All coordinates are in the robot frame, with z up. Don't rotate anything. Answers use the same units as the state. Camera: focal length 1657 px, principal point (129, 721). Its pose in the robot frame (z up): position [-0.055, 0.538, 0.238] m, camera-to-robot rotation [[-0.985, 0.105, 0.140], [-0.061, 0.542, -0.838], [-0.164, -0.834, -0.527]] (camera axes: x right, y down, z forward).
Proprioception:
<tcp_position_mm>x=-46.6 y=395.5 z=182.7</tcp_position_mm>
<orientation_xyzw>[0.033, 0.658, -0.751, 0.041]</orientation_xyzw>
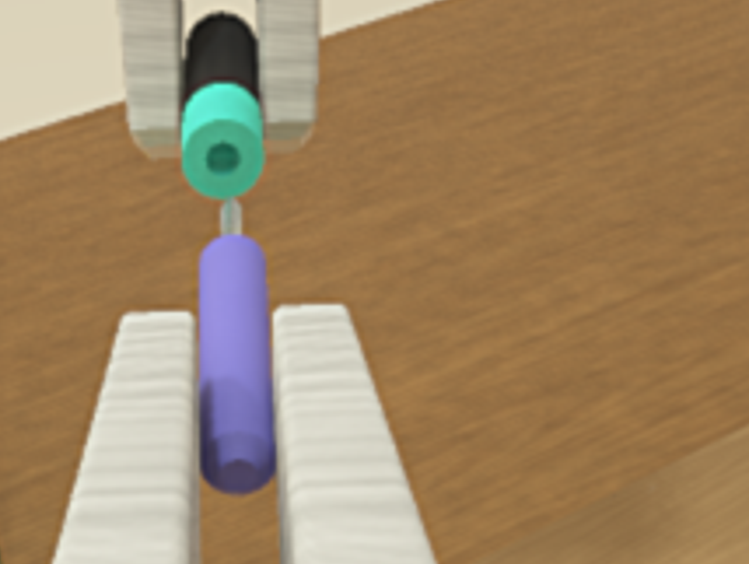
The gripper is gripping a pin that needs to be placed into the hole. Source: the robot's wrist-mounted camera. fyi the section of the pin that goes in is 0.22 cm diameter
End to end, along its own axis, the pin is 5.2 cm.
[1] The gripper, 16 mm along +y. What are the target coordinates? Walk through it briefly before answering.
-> Now at x=-46.6 y=395.5 z=182.7
Move by x=0.0 y=16.0 z=0.0
x: -46.6 + 0.0 = -46.6
y: 395.5 + 16.0 = 411.5
z: 182.7 + 0.0 = 182.7
Answer: x=-46.6 y=411.5 z=182.7

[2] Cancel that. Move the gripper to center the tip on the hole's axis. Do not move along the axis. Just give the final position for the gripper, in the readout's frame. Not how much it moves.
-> x=-45.8 y=395.5 z=182.6
